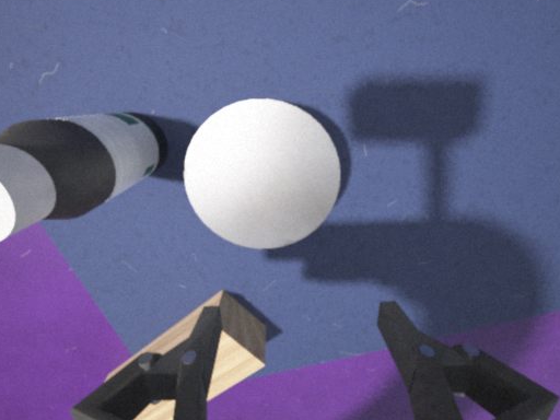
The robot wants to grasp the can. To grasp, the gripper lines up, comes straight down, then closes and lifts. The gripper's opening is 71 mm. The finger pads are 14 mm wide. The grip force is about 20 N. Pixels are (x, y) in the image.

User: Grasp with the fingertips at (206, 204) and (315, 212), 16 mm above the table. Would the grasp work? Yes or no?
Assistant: No
